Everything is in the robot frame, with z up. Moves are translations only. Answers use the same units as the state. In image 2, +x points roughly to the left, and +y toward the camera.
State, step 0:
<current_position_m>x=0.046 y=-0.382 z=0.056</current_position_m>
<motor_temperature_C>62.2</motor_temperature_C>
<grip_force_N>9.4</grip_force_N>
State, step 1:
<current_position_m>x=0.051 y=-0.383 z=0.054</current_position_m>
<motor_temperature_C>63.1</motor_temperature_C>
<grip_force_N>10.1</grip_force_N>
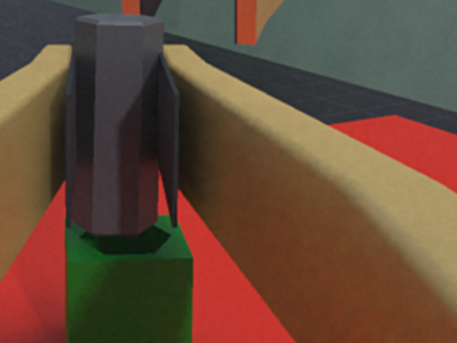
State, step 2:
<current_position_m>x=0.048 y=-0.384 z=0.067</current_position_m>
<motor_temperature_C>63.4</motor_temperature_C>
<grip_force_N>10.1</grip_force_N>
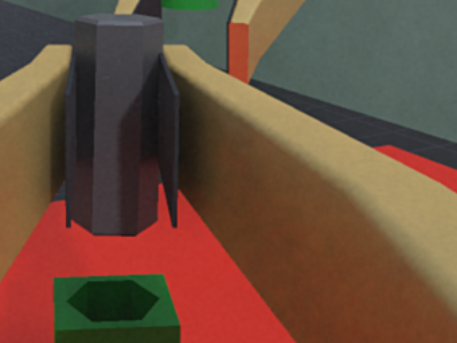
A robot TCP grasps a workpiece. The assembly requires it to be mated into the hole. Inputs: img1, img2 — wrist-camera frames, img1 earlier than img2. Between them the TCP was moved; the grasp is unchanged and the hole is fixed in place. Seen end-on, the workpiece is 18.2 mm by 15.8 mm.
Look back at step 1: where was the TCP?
x=0.051 y=-0.383 z=0.054

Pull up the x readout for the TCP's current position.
0.048

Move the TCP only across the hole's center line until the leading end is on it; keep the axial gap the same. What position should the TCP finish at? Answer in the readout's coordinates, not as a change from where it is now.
x=0.048 y=-0.383 z=0.067

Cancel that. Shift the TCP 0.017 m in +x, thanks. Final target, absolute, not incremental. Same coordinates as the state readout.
x=0.065 y=-0.384 z=0.067
